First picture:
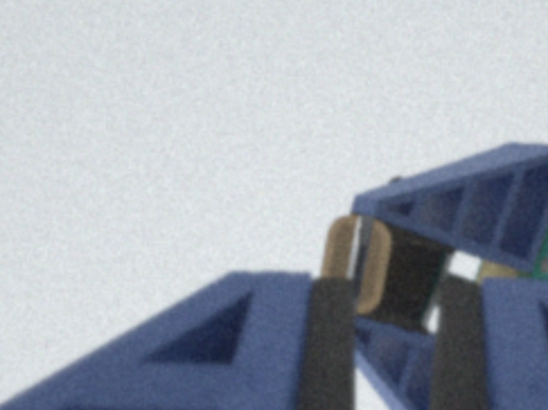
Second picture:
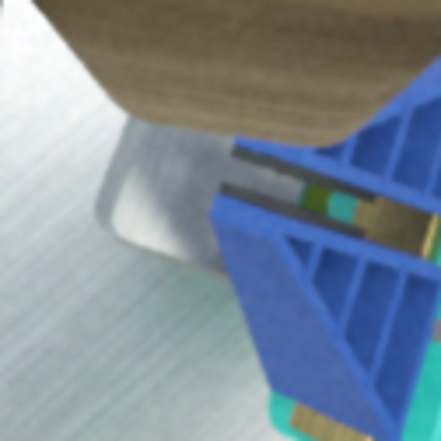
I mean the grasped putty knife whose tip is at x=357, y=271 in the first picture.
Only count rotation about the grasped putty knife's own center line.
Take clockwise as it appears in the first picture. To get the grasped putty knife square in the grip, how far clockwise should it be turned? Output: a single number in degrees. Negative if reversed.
+7

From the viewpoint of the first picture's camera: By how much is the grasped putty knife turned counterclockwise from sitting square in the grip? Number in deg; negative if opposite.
+7

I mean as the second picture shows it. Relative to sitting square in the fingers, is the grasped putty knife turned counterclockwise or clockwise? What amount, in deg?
7 deg clockwise
